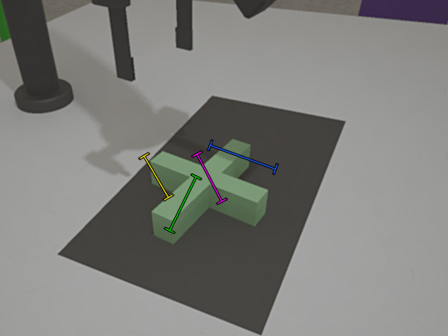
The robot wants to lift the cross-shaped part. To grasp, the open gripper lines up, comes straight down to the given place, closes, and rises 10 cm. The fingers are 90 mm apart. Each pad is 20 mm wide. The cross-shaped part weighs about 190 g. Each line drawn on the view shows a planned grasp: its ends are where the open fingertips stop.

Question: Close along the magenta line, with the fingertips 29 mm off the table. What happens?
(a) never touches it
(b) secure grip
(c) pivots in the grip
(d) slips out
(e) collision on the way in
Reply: b
